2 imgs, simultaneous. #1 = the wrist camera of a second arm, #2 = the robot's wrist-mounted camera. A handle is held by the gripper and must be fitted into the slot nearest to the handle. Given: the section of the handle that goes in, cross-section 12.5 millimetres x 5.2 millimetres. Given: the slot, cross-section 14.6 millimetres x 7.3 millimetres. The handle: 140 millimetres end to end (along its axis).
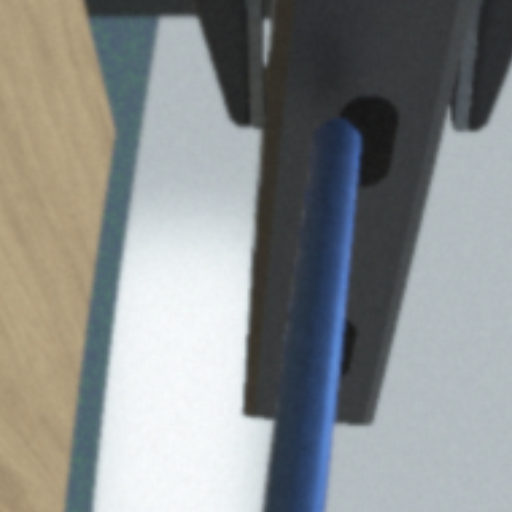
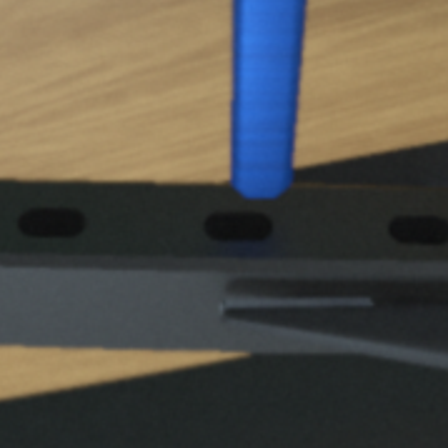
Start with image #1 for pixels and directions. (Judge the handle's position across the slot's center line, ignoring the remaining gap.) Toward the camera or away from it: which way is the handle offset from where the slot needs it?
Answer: Toward
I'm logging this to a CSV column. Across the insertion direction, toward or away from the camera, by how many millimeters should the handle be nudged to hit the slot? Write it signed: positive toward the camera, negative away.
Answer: -5
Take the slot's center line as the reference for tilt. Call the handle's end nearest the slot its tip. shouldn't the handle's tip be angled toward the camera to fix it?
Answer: no
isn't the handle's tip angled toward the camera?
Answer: yes
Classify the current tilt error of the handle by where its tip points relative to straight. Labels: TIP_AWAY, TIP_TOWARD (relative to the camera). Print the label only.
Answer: TIP_TOWARD
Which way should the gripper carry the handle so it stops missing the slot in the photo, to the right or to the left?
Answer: It should carry it to the right.
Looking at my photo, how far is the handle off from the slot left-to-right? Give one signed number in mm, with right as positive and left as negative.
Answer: -4 mm
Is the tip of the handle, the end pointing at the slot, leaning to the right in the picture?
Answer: Yes
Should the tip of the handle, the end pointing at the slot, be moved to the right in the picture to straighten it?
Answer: No
